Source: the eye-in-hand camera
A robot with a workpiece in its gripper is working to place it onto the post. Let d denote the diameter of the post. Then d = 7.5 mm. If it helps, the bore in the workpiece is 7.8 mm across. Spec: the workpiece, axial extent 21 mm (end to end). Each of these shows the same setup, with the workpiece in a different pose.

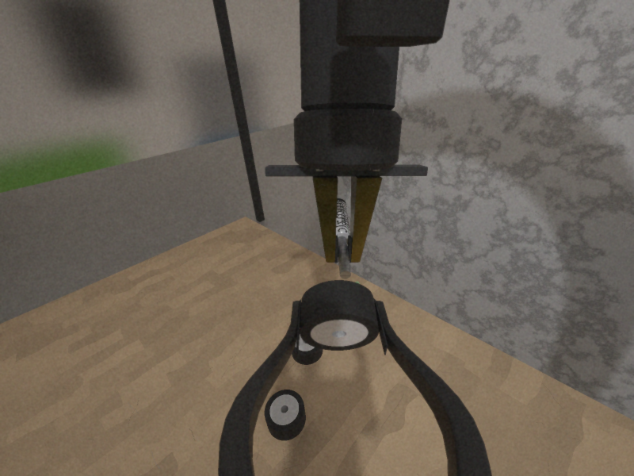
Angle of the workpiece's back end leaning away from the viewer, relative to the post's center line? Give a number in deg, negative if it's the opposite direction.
6

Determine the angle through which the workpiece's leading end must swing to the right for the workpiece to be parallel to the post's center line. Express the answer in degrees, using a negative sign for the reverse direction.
-1
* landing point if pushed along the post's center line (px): x=335, y=270
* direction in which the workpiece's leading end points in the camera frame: [0.00, -0.71, 0.70]

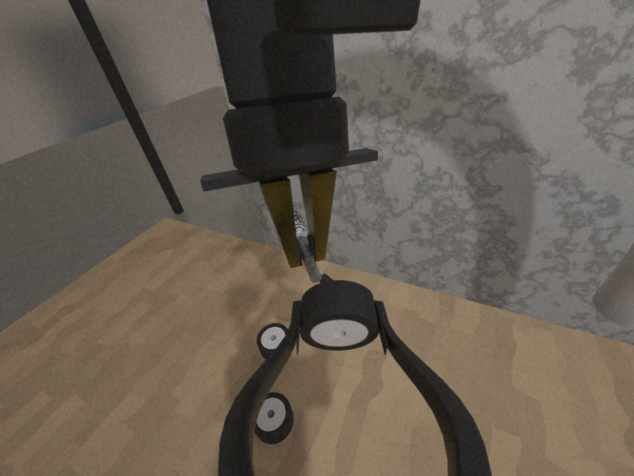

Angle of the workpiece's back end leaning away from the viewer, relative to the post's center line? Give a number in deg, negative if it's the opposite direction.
-5

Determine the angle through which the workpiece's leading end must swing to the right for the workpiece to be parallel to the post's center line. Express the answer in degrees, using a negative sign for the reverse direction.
-18
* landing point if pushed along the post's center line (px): x=326, y=276
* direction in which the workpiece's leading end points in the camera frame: [0.00, -0.71, 0.70]

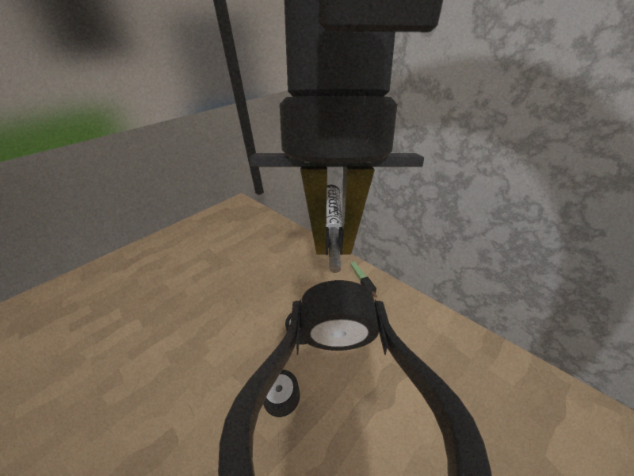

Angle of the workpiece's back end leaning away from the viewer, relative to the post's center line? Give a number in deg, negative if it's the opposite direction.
0

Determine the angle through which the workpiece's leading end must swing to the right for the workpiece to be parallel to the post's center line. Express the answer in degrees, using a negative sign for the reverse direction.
0
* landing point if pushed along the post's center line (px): x=335, y=269
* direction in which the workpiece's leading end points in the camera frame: [0.00, -0.71, 0.70]

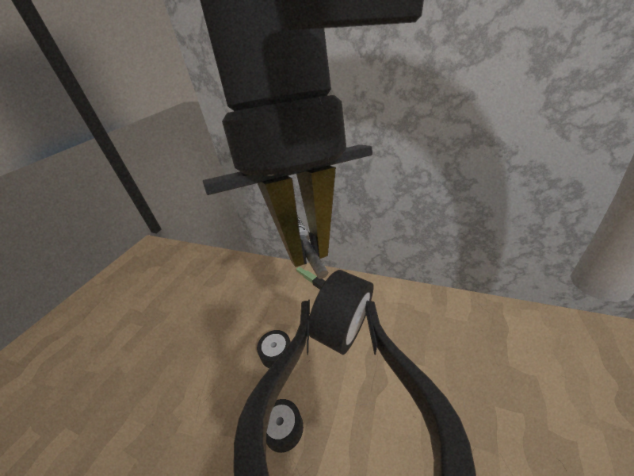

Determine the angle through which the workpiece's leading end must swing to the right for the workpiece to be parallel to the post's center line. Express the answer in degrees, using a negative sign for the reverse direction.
33
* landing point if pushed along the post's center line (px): x=313, y=279
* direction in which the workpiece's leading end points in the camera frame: [-0.86, -0.32, 0.40]

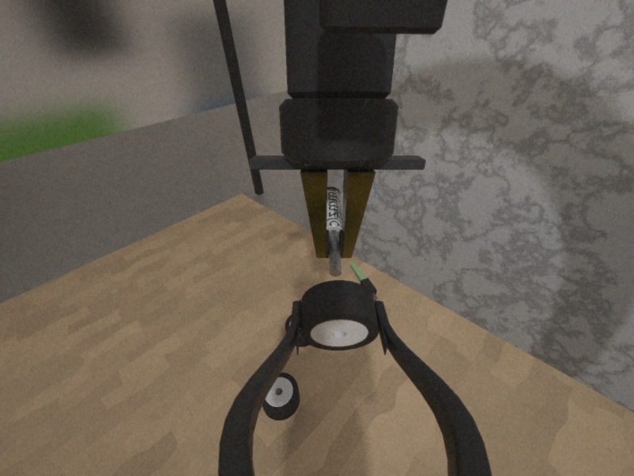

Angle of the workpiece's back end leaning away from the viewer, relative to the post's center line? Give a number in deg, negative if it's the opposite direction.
0

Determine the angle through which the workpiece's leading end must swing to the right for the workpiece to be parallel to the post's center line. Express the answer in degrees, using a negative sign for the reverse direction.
0
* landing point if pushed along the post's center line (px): x=335, y=273
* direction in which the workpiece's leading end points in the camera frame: [0.00, -0.71, 0.70]

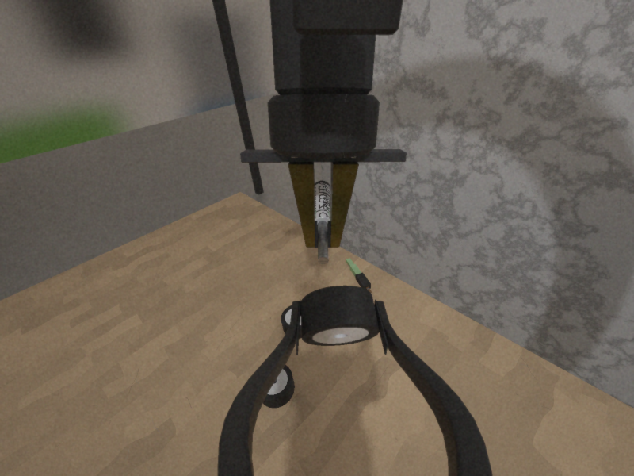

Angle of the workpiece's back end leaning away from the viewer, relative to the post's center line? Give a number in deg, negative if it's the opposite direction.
11

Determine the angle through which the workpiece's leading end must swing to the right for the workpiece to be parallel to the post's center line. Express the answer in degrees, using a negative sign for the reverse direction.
4
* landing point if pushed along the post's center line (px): x=333, y=258
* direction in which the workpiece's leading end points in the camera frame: [-0.07, -0.83, 0.56]

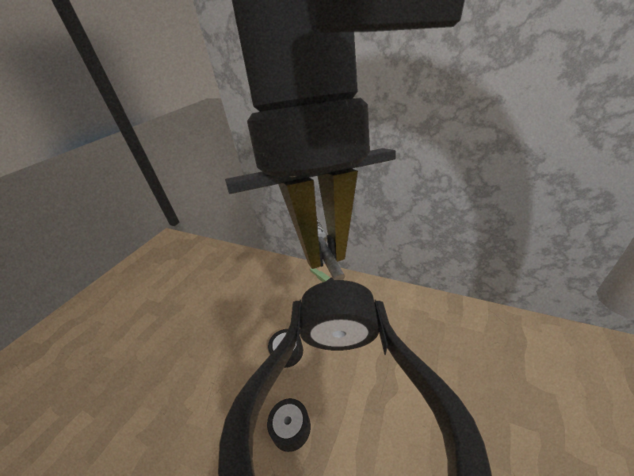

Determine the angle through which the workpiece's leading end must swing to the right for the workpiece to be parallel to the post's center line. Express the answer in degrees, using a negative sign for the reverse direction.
-20
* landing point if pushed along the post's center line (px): x=327, y=282
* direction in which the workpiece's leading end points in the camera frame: [0.00, -0.71, 0.70]
